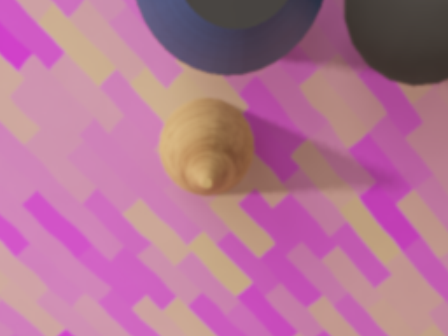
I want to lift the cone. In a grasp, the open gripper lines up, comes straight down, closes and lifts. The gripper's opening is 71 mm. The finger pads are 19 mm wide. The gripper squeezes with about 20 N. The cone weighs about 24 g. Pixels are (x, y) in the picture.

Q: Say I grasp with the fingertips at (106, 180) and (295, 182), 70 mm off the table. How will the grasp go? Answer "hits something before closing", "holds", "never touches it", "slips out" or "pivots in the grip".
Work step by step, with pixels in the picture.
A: Way in: clear.
The fingers overlap it by 3 mm from their tips.
Width at the pads: 4 mm
Once gripped, the pads press on it about 15° from head-on.
Weight: about 24 g
Center of mass: (206, 156), 0 mm horizontally from the middle of where it's gripped
The pads can hold that.
Answer: holds
